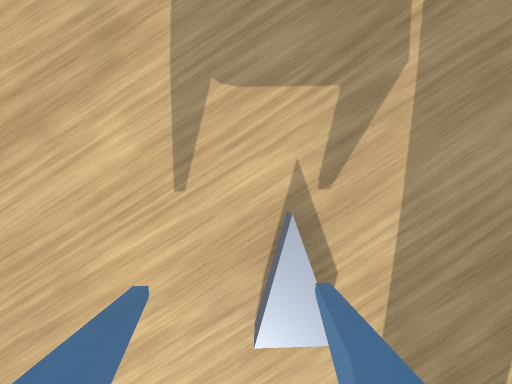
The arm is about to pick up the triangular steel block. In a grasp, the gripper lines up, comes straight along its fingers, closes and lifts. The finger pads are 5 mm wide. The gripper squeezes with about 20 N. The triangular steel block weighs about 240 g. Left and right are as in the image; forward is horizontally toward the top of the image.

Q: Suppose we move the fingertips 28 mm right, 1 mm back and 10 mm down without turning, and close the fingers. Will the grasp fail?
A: Yes

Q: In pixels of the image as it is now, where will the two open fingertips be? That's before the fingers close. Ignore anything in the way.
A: (219, 286) and (373, 283)

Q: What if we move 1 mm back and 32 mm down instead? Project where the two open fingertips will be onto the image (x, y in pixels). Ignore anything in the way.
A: (169, 272) and (303, 270)

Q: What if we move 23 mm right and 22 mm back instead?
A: (204, 343) and (370, 340)

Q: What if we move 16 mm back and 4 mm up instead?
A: (145, 334) and (316, 331)

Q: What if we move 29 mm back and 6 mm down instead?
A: (153, 355) and (312, 353)
